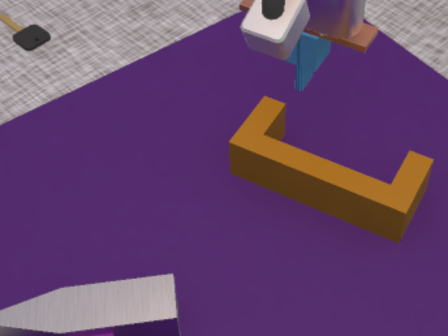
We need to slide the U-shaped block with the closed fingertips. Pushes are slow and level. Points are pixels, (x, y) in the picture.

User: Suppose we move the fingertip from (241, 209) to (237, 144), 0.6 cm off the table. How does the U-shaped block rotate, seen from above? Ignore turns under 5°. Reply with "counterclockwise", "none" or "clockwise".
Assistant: clockwise

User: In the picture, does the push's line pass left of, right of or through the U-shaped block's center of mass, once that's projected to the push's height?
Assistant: Left of it

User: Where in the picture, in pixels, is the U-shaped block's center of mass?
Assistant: (323, 174)

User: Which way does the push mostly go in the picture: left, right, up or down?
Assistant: up
